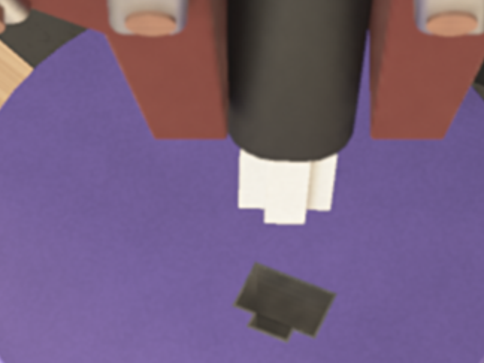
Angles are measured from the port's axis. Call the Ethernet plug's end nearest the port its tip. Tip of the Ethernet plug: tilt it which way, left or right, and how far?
2.4° to the right
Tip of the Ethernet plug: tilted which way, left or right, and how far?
2.4° to the left
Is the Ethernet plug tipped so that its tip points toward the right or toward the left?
Its tip points toward the left.
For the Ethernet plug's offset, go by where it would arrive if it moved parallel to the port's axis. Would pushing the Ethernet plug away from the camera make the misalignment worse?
Yes
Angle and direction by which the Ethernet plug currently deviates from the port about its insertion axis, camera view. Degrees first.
24.0° counterclockwise
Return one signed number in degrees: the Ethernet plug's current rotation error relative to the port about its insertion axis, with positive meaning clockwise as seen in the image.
-24.0
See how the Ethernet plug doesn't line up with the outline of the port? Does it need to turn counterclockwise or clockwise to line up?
clockwise
